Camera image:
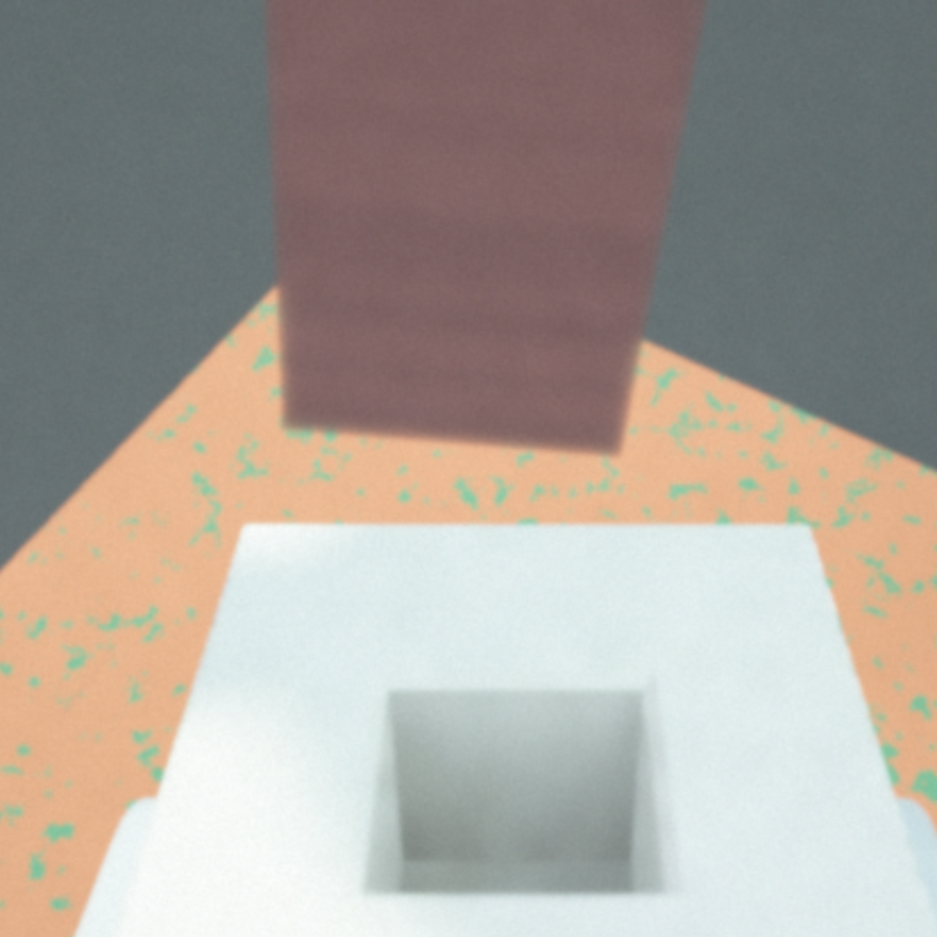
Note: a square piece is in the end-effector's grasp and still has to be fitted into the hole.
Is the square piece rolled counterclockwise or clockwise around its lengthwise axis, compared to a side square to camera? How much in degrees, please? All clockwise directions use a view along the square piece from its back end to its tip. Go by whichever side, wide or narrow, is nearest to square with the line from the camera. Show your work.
Across its tip, its midline runs from [305, 335] to [612, 362]
Square to the camera, that would run from [305, 335] to [612, 362]
So it's rolled about 0°
=> 0 degrees

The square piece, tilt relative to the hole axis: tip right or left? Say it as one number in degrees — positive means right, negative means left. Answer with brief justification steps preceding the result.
Tip at [460, 349]
10 mm back along its center line: [473, 173]
If it were straight, that would be at [454, 163]
The difference has a component of 19.4 px right
At about 20.6 px/mm, that's 19.4 / 20.6 = 0.9 mm
Its back end leans asin(0.9 / 10) = 5° that way, so its tip points left
=> -5

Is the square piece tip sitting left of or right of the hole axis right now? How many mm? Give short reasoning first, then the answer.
Tip at [460, 349], hole at [514, 773]
Gap along the axis ≈ 30.5 mm
Pushed straight in, it lands at [474, 755]
Its miss has a component of 39.8 px left
Scale that way ≈ 14.79 px/mm
Offset = 39.8 / 14.79 = 2.7 mm
=> left, 2.7 mm

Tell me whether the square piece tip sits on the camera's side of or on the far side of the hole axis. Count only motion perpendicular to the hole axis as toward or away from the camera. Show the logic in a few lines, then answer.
Tip at [460, 349], hole at [514, 773]
Gap along the axis ≈ 30.5 mm
Pushed straight in, it lands at [474, 755]
Its miss has a component of 18.9 px away from the camera
Scale that way ≈ 10.64 px/mm
Offset = 18.9 / 10.64 = 1.8 mm
=> far side

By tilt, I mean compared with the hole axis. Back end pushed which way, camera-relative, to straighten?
Away from the camera.

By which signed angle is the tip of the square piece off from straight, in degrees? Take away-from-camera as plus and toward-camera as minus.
+7°

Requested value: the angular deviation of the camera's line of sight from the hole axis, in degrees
44 degrees

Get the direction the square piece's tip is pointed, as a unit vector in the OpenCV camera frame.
[-0.10, 0.73, 0.68]

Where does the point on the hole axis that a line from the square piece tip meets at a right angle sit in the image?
[511, 363]
